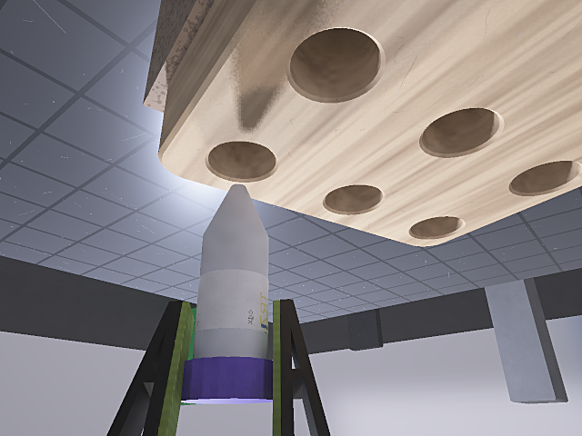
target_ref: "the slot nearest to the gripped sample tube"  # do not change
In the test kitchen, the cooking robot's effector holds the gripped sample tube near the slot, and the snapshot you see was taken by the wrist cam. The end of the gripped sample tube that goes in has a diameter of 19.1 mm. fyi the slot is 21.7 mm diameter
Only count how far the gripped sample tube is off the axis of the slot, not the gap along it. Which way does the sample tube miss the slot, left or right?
left
